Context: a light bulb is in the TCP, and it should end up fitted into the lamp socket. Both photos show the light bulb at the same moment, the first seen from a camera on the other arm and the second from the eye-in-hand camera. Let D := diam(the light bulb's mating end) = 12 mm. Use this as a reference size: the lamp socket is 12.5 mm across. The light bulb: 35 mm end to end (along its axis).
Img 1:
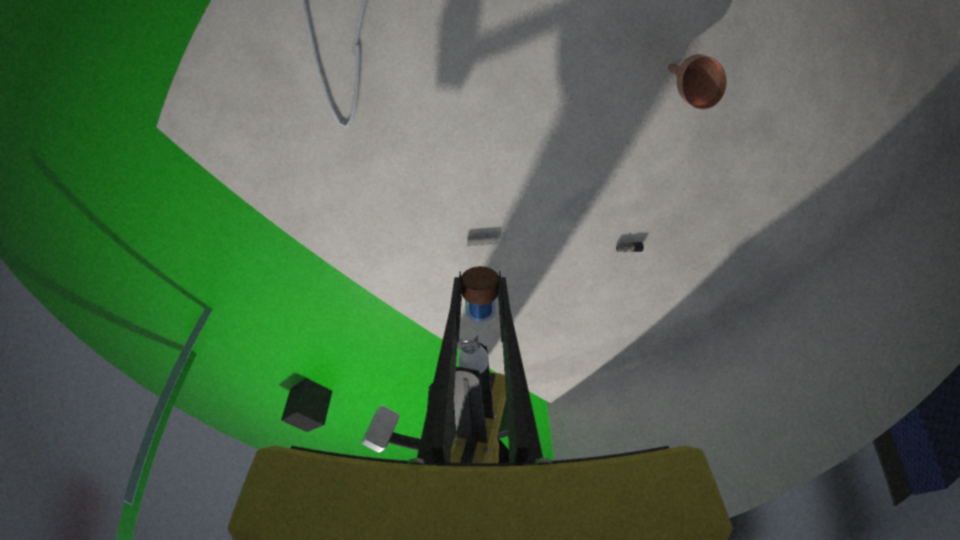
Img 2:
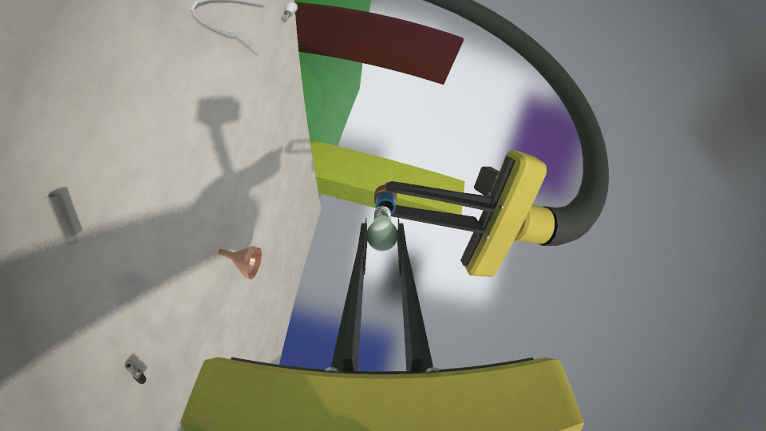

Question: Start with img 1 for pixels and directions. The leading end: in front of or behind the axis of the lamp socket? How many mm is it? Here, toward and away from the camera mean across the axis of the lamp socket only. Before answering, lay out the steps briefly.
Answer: Img 1: leading end at (467, 334), lamp socket at (480, 311)
Img 2: leading end at (382, 212), lamp socket at (385, 207)
Let g be the gap along the axis, d the offset away from img 1's camera, and s the offset to the right in img 1
s ≈ -8.1 mm
In img 1 it looks 13.8 mm out along the axis: 0.72 g - 0.7 d - 0.02 s = 13.8
In img 2 it looks -2.4 mm across the axis (right is positive): -0.95 d - 0.31 s = -2.4
Solving: g = 24.0 mm, d = 5.2 mm
Answer: Behind, 5.2 mm
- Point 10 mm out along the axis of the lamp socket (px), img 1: (481, 323)
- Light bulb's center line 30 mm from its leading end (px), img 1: (474, 364)
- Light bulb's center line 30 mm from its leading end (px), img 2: (382, 240)
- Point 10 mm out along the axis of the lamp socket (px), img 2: (385, 213)
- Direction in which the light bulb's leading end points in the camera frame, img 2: [0.00, -0.59, 0.81]
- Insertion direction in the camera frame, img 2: [0.00, -0.51, 0.86]
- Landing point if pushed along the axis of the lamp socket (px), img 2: (382, 197)
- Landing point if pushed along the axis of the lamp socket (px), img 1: (465, 305)
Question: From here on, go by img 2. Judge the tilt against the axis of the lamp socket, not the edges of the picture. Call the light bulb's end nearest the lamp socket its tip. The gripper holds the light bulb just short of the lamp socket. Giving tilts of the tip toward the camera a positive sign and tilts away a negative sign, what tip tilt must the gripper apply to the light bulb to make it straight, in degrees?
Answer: -6°
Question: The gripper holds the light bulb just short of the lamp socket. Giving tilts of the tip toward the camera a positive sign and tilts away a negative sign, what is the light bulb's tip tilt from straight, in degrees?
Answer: +6°
